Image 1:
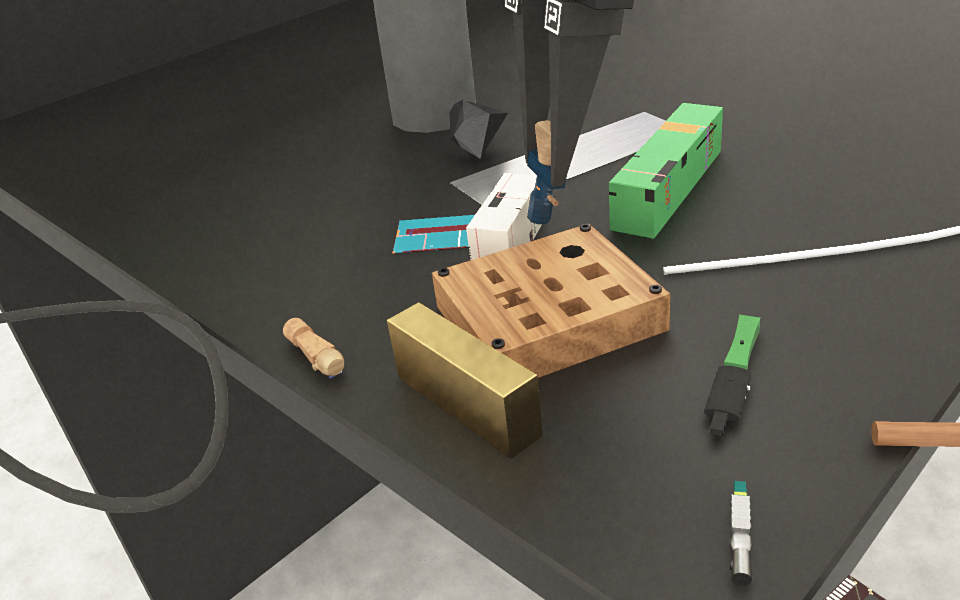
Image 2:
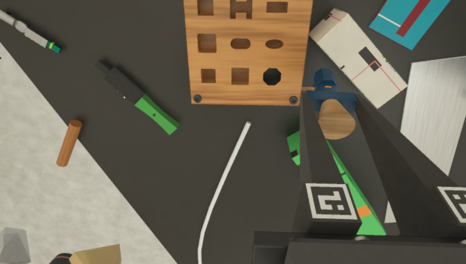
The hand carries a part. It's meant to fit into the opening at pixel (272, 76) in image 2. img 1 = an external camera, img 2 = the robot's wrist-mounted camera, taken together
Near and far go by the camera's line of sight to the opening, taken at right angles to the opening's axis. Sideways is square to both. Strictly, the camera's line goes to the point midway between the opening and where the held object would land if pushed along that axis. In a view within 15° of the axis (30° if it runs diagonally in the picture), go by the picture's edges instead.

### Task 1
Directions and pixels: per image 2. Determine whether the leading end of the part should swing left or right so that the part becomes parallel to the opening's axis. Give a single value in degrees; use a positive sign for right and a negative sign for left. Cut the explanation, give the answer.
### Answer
-10

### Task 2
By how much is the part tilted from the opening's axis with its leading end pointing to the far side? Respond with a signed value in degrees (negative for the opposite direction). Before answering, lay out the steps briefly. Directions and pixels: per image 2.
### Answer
If it were straight, the part would be seen about 24° from end-on
It's seen about 31° from end-on
Its rear end leans 31 - 24 = 7° to the far side, so its leading end points to the near side
So: -7

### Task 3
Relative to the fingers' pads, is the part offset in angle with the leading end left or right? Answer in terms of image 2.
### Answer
Right
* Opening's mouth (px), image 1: [572, 251]
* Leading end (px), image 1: [538, 219]
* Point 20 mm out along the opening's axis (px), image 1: [570, 221]
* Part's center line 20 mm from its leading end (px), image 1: [543, 189]
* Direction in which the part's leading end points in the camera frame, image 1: [-0.11, 0.82, 0.56]
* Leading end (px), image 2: [323, 76]
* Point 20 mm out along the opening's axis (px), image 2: [274, 86]
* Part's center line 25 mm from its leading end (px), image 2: [327, 94]
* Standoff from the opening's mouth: 4.4 mm
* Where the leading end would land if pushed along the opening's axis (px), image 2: [321, 74]
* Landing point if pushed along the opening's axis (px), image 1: [539, 225]

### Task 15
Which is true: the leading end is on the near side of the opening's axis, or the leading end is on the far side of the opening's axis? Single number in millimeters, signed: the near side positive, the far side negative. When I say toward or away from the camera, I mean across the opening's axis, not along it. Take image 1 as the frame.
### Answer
-32.7

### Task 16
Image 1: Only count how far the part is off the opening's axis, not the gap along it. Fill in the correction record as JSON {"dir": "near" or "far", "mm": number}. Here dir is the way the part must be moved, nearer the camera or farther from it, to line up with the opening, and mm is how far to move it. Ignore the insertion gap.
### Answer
{"dir": "near", "mm": 32.7}
